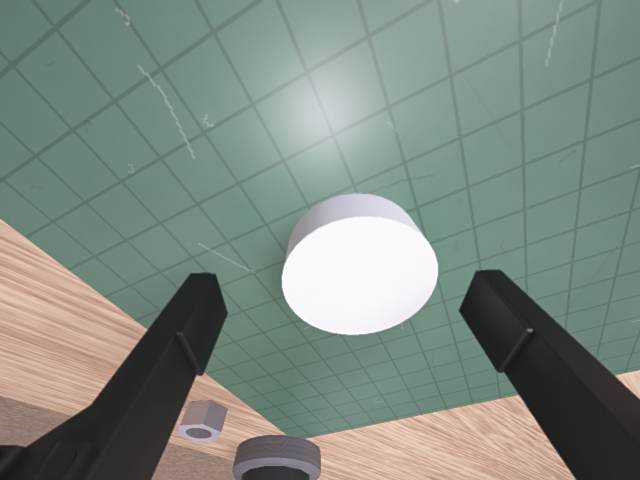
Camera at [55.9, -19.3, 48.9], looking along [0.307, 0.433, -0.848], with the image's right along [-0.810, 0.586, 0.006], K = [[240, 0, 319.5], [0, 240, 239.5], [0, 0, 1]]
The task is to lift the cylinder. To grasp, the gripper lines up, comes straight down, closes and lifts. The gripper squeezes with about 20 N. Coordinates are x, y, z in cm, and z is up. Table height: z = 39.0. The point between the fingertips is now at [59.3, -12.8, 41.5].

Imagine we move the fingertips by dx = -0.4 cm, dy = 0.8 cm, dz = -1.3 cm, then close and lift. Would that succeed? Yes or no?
Yes
